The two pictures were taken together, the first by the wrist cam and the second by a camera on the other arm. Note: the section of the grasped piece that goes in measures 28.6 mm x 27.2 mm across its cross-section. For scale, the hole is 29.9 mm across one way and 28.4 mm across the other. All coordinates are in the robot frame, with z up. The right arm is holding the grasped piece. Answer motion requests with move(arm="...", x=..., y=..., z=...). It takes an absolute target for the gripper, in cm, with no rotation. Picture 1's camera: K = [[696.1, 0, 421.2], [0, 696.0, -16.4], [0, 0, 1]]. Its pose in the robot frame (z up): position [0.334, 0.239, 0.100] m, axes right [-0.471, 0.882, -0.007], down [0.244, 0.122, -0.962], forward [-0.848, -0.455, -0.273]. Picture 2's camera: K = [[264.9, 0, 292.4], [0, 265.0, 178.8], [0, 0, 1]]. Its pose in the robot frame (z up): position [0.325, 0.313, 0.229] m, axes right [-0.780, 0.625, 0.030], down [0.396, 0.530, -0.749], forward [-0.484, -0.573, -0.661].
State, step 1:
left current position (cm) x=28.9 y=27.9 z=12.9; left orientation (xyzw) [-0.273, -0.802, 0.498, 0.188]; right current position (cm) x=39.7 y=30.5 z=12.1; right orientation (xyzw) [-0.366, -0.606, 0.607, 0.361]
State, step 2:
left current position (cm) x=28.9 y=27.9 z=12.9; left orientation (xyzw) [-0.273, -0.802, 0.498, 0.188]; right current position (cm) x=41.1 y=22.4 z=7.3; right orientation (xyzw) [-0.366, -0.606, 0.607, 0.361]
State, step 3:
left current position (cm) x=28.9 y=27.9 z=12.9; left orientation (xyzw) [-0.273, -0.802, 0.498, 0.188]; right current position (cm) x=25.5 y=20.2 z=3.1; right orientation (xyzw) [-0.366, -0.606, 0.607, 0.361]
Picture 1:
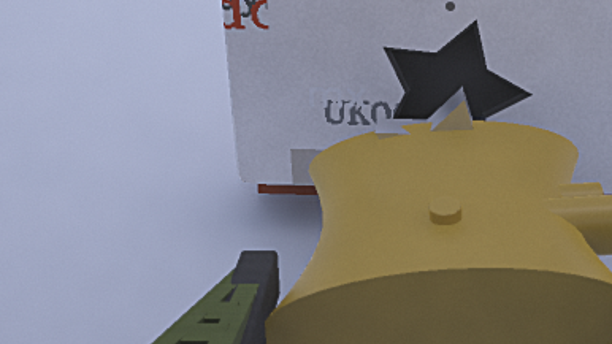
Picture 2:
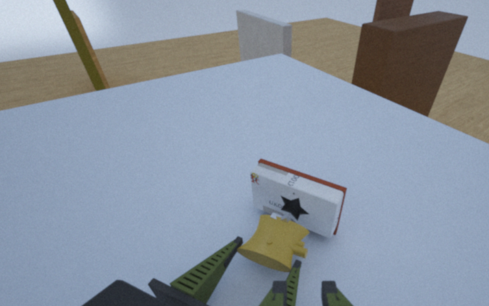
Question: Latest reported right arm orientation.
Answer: [-0.366, -0.606, 0.607, 0.361]
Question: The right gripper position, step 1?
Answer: x=39.7 y=30.5 z=12.1
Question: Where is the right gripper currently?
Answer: x=25.5 y=20.2 z=3.1
